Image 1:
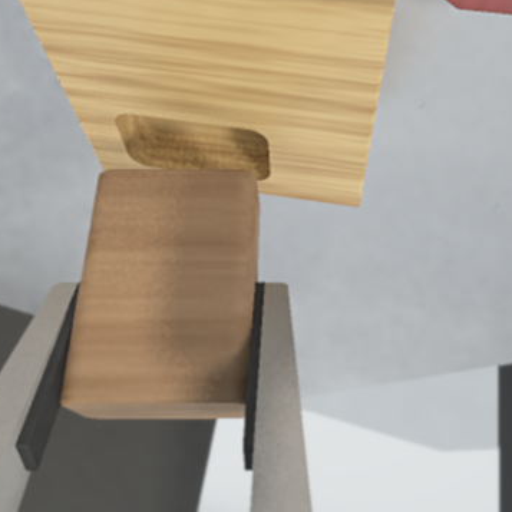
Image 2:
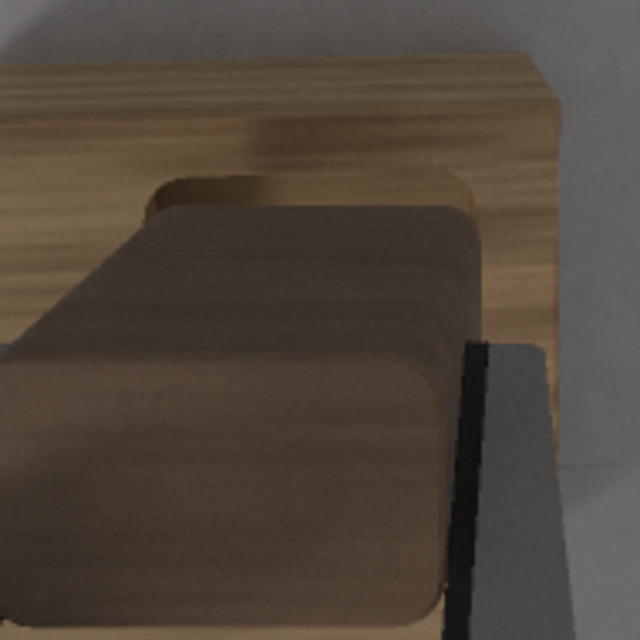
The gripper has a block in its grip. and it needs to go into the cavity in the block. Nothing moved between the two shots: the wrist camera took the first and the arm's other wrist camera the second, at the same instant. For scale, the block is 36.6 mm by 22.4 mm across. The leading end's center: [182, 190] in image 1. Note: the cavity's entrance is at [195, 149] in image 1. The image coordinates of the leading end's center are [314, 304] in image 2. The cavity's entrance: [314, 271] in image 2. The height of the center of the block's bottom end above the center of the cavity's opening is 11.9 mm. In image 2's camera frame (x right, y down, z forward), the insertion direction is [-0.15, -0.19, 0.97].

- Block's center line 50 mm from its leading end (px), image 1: [161, 409]
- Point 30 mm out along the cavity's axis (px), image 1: [163, 258]
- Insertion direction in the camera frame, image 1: [0.15, -0.84, 0.52]
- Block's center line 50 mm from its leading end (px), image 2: [208, 493]
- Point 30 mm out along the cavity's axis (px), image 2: [311, 368]
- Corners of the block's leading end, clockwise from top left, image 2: [148, 208], [476, 208], [478, 398], [155, 398]
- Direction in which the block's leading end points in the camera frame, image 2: [0.00, -0.14, 0.99]
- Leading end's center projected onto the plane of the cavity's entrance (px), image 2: [315, 269]
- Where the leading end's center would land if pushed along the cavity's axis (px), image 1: [194, 149]
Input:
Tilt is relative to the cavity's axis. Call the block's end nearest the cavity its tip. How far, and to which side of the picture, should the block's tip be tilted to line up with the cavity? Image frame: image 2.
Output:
9° to the left
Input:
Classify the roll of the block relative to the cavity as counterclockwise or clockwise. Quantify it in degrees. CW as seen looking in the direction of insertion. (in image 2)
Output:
0°
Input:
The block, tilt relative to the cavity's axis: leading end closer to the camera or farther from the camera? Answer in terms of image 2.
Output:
Farther
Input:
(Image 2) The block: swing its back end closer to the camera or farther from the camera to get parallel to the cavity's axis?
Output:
Farther
